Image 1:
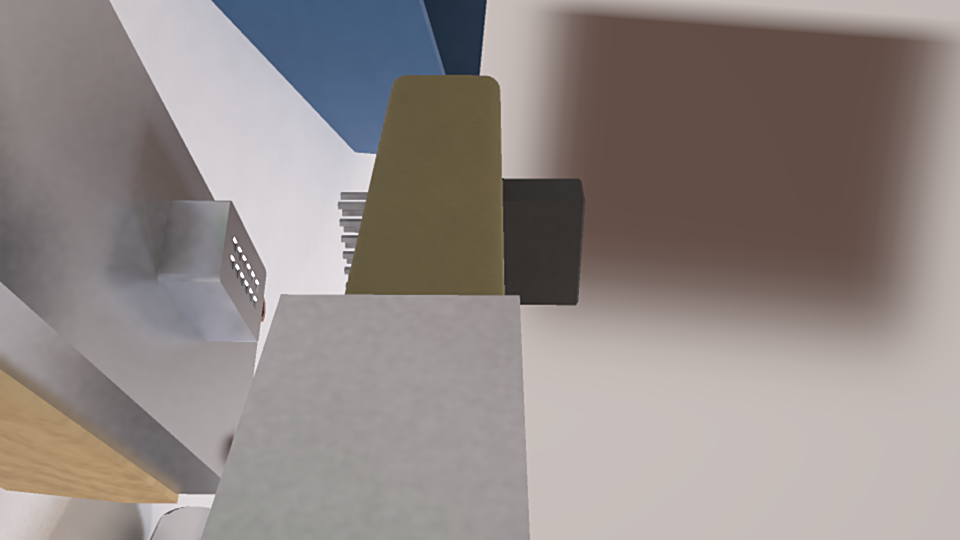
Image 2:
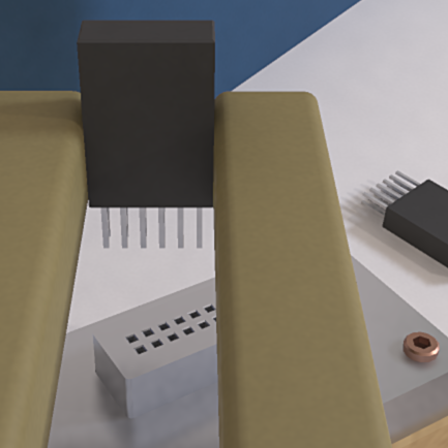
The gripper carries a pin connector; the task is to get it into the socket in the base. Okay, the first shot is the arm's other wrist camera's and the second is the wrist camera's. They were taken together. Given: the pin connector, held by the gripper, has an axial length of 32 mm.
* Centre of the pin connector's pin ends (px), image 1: (343, 241)
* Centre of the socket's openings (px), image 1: (245, 275)
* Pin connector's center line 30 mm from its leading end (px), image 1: (566, 242)
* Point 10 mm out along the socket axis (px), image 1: (320, 275)
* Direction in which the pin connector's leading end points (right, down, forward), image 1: [-1.00, -0.01, 0.01]
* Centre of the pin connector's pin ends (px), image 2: (153, 241)
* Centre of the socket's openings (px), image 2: (175, 328)
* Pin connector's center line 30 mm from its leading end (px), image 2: (147, 42)
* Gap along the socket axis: 12.9 mm
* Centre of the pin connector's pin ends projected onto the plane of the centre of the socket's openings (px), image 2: (155, 311)
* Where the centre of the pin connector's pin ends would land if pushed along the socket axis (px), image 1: (247, 241)
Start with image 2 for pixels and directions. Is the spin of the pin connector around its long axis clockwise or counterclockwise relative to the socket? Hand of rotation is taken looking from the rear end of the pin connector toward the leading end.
Clockwise
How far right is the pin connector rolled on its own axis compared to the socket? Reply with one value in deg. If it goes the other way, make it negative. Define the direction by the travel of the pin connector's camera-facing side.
-30.7
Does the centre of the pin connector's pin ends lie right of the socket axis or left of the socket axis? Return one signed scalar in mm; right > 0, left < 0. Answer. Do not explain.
-2.9
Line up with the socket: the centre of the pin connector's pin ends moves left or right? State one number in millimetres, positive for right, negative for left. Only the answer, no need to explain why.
+2.9
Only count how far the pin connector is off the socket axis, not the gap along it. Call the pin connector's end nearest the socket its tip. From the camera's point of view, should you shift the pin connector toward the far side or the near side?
The near side
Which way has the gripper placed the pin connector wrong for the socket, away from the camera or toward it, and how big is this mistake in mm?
Away from the camera, 3.7 mm.
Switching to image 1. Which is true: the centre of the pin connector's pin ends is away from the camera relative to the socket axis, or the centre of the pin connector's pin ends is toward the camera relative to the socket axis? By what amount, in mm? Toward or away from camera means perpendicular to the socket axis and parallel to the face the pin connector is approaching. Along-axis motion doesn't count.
Away, 1.3 mm
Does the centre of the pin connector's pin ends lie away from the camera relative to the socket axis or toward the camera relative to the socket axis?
Away
